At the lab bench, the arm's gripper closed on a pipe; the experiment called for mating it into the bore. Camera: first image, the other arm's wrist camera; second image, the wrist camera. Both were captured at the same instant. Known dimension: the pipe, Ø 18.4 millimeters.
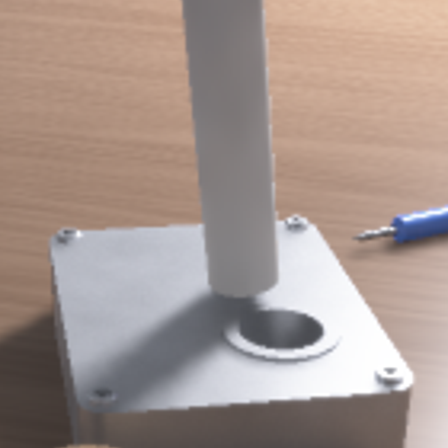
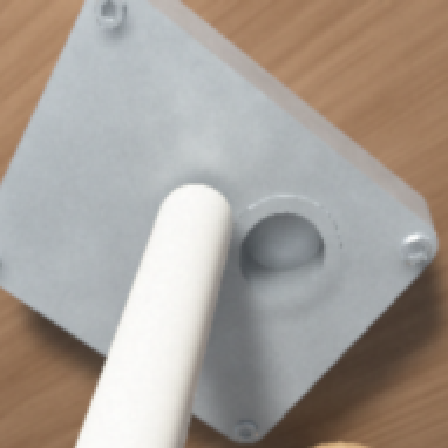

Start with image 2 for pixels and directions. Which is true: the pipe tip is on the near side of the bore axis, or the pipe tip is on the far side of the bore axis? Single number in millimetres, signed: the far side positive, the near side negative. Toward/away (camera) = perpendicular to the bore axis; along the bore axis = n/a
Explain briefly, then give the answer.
Image 2: leading end at (195, 223), bore at (281, 256)
Image 1: leading end at (243, 278), bore at (281, 329)
Let g be the gap along the axis, d the offset away from image 2's camera, and s the offset to the right in image 2
s ≈ -22.6 mm
In image 2 it looks -6.9 mm out along the axis: 0.36 g + 0.92 d + 0.14 s = -6.9
In image 1 it looks 12.4 mm out along the axis: 0.88 g - 0.3 d - 0.36 s = 12.4
Solving: g = 3.1 mm, d = -5.3 mm
=> -5.3
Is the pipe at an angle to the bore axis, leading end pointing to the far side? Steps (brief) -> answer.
Leading end at (195, 223)
50 mm back along its center line: (161, 340)
If it were straight, that would be at (164, 311)
The difference has a component of 30.3 px to the far side
At about 4.65 px/mm, that's 30.3 / 4.65 = 6.5 mm
Its back end leans asin(6.5 / 50) = 7° that way, so its leading end points to the near side
=> No
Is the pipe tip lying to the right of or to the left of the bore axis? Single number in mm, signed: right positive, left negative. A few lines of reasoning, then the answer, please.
Leading end at (195, 223), bore at (281, 256)
Gap along the axis ≈ 3.1 mm
Pushed straight in, it lands at (197, 218)
Its miss has a component of 90.6 px left
Scale that way ≈ 4.02 px/mm
Offset = 90.6 / 4.02 = 22.5 mm
=> -22.5
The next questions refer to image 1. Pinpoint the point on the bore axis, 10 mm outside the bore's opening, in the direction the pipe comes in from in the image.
(283, 291)
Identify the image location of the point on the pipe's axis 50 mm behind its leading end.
(229, 92)
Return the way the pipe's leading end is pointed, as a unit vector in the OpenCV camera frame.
[0.07, 0.81, 0.58]
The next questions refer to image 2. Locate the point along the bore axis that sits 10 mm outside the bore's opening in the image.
(279, 272)
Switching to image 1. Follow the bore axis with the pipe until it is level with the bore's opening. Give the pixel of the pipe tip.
(243, 289)
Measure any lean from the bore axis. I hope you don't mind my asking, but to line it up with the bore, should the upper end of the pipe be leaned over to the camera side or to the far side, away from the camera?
Far side
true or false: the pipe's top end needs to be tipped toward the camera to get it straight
false
